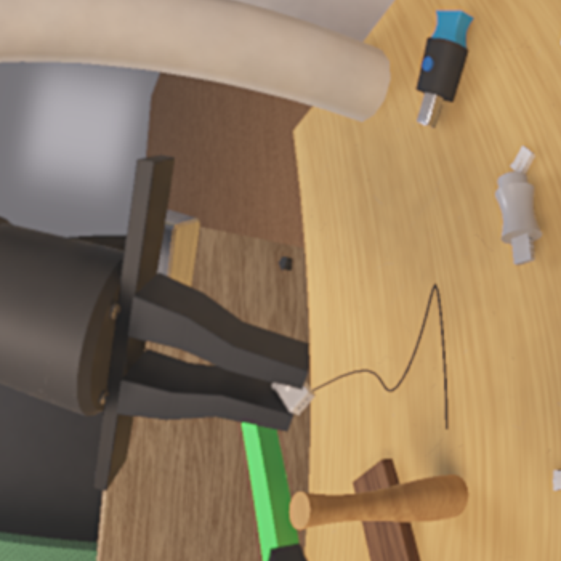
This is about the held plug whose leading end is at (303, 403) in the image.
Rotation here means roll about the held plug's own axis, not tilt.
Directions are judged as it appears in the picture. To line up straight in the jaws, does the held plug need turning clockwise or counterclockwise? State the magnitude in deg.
counterclockwise, 26 deg
